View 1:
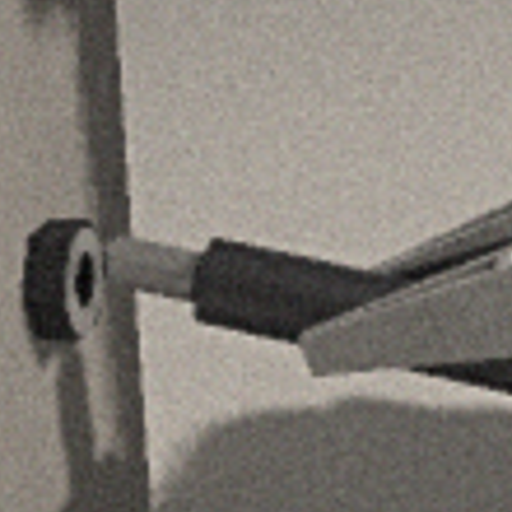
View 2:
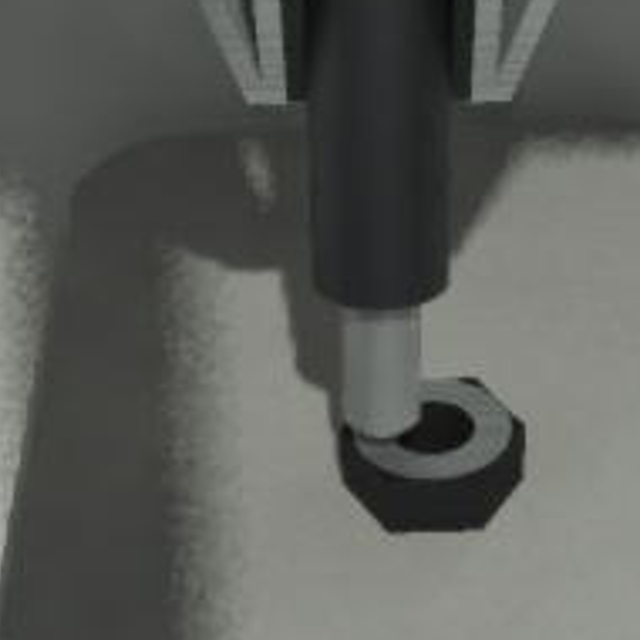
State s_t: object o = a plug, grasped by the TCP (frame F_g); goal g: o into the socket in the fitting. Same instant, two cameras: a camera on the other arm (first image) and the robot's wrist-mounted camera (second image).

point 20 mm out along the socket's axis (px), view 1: (269, 289)
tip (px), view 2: (382, 423)
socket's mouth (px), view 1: (84, 280)
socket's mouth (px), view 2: (432, 428)
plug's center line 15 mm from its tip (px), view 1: (243, 287)
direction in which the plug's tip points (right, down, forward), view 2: [0.01, 0.84, 0.55]

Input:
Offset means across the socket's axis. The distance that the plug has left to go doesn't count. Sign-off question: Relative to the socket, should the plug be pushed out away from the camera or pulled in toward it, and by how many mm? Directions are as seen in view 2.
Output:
Out away from the camera, 1 mm

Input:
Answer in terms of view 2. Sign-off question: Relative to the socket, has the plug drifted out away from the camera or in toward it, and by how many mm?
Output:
In toward the camera, 1 mm
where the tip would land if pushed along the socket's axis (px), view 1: (94, 257)
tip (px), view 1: (108, 258)

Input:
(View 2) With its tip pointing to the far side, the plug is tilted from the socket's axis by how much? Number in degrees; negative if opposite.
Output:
-10

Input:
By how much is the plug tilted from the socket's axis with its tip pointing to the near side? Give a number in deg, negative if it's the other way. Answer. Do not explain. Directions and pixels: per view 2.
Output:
+10
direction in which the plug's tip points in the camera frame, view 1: [-0.95, -0.23, 0.19]
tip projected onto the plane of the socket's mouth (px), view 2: (383, 441)
